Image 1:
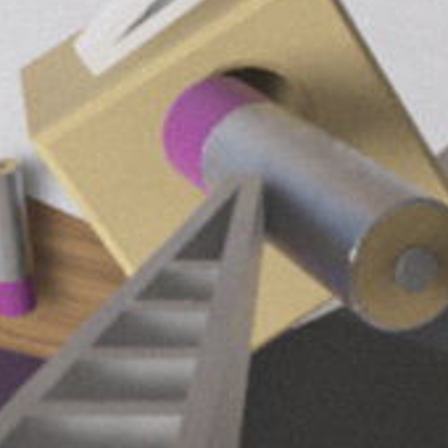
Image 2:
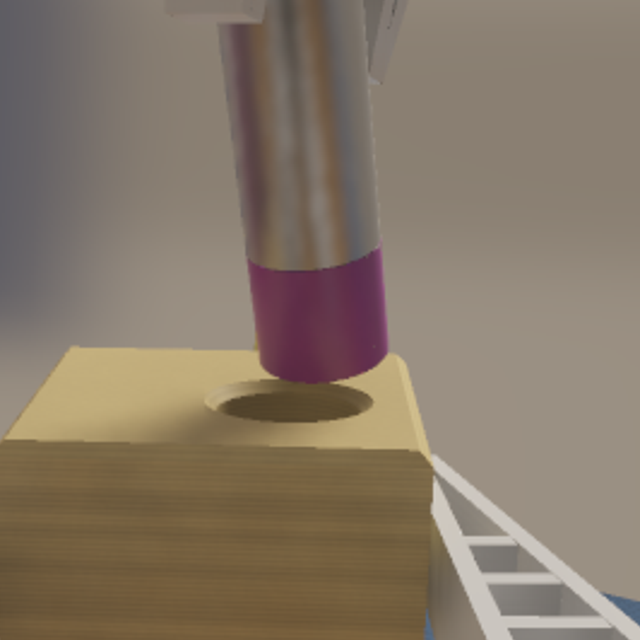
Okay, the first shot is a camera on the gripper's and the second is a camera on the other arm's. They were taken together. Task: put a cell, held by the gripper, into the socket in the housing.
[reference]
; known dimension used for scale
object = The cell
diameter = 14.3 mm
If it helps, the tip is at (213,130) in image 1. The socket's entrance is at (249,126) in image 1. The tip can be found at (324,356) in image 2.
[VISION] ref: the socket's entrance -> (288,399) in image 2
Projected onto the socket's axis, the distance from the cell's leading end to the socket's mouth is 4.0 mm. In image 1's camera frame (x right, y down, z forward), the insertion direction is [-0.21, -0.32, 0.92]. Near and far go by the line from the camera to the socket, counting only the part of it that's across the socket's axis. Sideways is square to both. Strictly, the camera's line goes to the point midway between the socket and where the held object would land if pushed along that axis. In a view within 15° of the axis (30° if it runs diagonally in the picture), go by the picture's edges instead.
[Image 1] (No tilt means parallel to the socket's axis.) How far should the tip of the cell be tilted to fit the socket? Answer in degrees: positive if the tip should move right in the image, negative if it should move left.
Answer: +13°
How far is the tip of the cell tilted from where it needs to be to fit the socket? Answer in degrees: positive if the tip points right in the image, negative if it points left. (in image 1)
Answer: -13°
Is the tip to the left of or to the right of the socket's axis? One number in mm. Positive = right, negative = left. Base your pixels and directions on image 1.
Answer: -4
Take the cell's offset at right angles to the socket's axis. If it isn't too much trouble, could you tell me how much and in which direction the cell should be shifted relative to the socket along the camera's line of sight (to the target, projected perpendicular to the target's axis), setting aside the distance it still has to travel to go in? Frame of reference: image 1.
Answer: 3 mm away from the camera
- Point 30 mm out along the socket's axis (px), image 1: (296,207)
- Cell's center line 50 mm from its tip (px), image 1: (411,266)
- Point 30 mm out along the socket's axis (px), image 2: (295,113)
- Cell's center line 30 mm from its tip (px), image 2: (296,83)
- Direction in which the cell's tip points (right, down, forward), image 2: [0.13, 0.86, 0.50]
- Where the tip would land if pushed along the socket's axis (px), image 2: (322,391)
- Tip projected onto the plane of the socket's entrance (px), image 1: (208,120)
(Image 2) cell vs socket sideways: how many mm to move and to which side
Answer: 4 mm, left
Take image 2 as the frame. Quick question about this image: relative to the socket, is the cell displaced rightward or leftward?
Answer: It's displaced rightward.
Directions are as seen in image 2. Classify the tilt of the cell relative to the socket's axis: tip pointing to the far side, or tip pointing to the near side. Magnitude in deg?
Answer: Far side, 13°
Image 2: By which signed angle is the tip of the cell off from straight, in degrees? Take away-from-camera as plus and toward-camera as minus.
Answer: +13°
